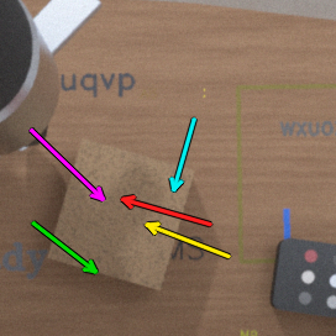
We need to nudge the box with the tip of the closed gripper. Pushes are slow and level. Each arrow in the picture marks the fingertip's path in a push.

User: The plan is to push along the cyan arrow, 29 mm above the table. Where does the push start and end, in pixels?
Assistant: From (194, 119) to (173, 189)

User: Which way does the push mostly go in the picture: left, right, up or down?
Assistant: down

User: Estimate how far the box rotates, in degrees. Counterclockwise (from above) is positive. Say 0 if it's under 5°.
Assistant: -18
